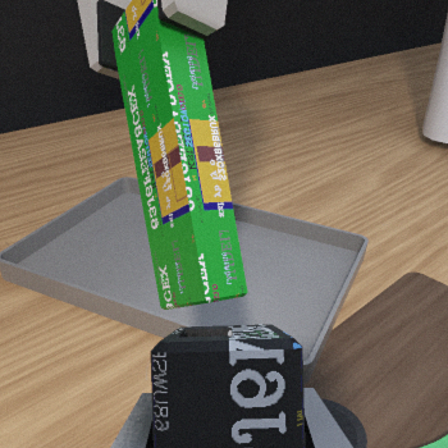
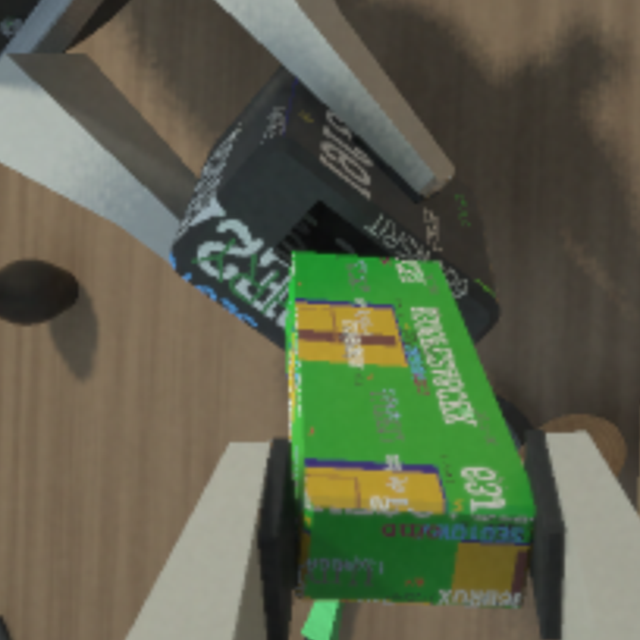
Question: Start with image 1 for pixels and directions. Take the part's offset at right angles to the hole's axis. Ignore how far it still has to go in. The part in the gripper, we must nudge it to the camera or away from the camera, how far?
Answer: To the camera, 1.9 mm.

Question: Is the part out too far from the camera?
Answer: Yes

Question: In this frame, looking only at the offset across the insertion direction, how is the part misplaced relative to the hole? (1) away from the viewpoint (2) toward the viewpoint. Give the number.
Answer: 1

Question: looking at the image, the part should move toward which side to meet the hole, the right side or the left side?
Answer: the right side

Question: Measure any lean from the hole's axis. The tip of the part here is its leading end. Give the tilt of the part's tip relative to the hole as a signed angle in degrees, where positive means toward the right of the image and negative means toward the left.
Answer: +8°

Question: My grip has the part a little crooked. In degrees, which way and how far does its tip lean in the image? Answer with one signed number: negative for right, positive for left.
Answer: -8°
